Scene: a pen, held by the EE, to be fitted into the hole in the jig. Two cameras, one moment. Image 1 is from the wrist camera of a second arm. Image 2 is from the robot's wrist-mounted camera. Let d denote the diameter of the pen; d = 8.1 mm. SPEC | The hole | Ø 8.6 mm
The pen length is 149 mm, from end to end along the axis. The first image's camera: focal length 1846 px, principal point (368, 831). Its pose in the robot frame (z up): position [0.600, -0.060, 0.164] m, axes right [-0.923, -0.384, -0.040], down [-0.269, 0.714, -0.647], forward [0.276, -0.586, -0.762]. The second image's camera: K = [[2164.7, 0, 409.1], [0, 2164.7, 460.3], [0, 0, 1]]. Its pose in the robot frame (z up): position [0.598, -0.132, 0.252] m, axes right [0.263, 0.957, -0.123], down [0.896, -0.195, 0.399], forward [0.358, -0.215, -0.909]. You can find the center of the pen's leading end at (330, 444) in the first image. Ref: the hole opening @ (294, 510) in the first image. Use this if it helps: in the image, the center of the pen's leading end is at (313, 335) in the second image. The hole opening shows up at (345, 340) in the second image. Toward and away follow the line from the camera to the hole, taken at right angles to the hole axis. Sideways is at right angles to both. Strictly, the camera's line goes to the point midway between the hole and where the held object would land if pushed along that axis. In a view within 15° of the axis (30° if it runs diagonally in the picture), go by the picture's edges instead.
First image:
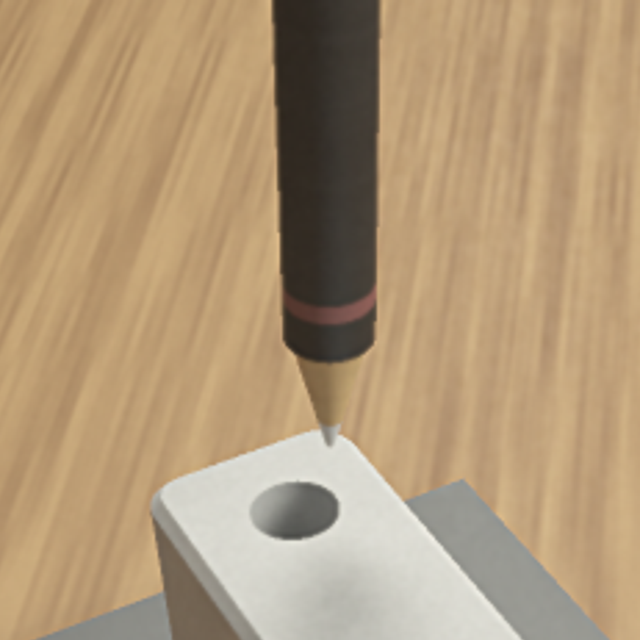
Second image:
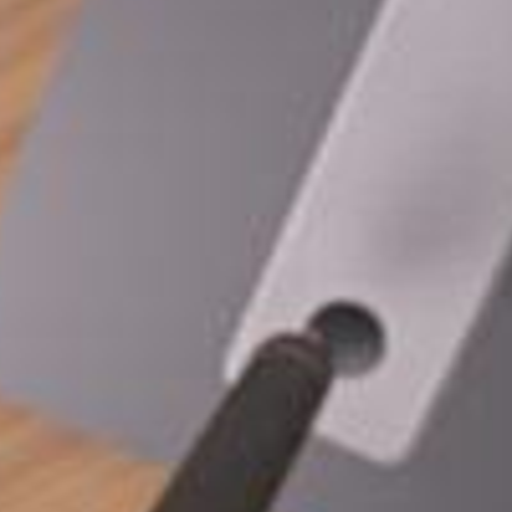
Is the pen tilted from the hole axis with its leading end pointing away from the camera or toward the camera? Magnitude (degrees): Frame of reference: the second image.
3° away
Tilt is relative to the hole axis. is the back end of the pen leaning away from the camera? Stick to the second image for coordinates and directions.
no
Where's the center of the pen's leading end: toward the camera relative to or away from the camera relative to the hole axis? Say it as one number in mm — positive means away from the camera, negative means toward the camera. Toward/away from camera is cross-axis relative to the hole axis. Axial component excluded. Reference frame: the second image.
-2.5
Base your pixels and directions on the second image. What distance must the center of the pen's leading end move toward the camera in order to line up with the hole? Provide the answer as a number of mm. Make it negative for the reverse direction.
-2.5
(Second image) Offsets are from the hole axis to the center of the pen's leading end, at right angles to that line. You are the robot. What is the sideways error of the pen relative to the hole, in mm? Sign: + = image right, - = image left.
-3.0 mm
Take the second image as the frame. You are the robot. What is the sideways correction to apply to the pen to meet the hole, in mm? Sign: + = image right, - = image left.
+3.0 mm
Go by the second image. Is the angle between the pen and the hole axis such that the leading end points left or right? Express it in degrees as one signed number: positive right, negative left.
1
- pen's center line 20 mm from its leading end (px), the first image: (328, 254)
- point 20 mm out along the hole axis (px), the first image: (278, 330)
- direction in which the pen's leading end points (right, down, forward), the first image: [-0.01, 0.62, 0.78]
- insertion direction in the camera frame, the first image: [0.04, 0.65, 0.76]
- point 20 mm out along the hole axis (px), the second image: (312, 415)
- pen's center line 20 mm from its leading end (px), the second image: (275, 401)
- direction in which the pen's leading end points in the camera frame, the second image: [0.12, -0.34, 0.93]
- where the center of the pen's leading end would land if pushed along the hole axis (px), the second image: (326, 306)
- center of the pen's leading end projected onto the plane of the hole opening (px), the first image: (335, 514)
